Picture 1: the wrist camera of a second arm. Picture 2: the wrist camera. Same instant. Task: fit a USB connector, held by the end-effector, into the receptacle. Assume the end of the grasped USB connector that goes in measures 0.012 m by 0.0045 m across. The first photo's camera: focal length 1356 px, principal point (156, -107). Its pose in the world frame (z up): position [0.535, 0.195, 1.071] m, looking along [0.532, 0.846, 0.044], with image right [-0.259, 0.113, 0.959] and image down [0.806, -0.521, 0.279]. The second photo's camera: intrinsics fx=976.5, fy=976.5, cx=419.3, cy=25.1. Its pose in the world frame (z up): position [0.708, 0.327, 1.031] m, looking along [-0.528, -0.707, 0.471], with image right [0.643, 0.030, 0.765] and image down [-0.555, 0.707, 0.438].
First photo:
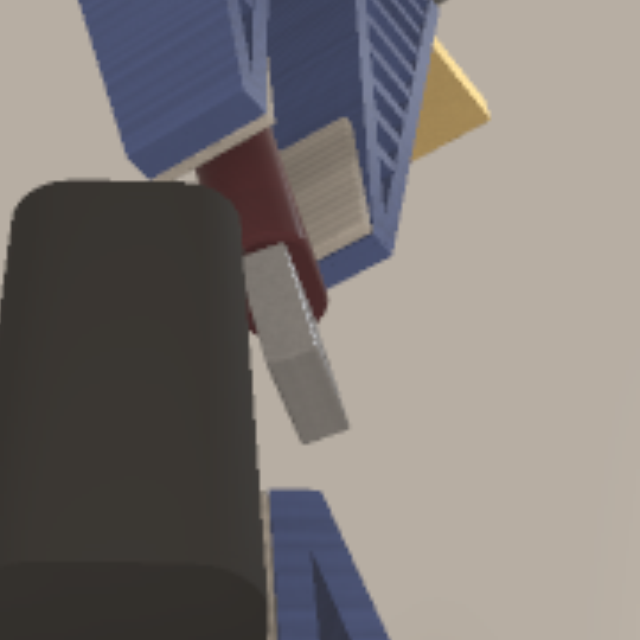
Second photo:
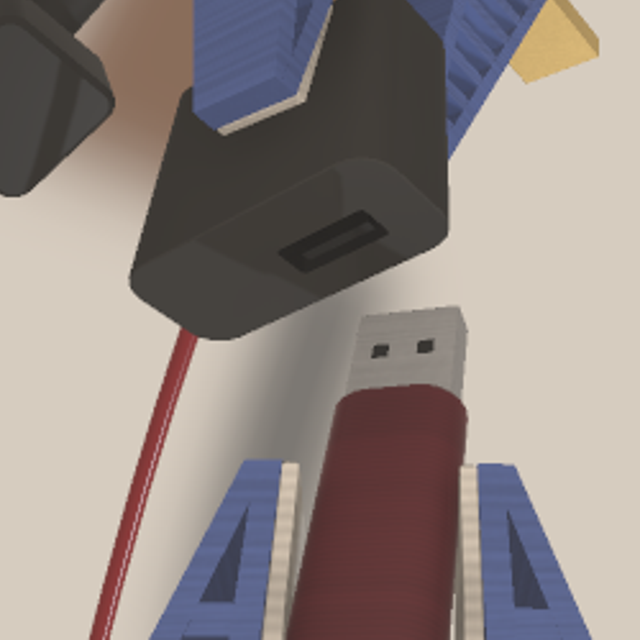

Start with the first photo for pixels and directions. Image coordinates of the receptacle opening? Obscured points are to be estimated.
(135, 414)
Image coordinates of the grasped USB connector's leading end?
(309, 398)
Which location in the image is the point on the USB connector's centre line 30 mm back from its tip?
(237, 158)
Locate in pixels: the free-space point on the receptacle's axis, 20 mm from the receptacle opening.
(139, 240)
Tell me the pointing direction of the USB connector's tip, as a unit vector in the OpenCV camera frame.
[0.15, 0.51, -0.85]
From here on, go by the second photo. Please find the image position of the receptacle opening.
(332, 242)
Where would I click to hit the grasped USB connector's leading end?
(414, 322)
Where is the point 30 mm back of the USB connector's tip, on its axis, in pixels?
(375, 579)
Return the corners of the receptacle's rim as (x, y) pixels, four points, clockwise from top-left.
(274, 251), (362, 208), (391, 233), (304, 274)
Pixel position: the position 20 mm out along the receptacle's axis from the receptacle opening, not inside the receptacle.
(317, 409)
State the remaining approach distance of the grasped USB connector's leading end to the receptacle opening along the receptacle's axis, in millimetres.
2 mm
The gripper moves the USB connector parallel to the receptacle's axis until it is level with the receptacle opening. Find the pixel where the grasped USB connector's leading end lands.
(414, 304)
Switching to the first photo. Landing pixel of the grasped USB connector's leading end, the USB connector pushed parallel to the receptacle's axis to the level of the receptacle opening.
(312, 422)
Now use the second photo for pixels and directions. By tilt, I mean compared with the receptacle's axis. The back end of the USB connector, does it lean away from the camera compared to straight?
No
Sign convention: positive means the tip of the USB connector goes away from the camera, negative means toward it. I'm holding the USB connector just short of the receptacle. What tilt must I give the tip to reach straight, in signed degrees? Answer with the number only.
-6.2
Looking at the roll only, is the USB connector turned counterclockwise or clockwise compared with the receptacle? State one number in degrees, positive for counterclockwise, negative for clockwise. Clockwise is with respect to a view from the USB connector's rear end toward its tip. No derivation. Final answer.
-19.6
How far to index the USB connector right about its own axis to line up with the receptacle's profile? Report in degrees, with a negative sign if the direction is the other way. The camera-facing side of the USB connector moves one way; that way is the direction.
-19.6
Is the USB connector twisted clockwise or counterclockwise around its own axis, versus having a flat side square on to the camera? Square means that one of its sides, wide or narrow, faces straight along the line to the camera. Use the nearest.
Counterclockwise
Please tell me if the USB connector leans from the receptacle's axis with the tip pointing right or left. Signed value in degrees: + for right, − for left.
6.7
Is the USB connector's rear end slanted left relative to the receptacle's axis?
Yes
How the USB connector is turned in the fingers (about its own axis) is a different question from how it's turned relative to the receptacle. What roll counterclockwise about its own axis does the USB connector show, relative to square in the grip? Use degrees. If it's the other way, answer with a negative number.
17.9
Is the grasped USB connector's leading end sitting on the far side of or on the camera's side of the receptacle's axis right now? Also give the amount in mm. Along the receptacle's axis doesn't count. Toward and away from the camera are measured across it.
Far side, 11 mm
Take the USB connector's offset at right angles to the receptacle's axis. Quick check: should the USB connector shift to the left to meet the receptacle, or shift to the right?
It should shift to the left.
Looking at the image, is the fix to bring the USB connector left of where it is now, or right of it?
The fix is to bring it left.
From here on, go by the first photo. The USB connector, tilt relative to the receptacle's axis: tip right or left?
Right
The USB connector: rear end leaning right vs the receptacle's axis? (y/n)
No
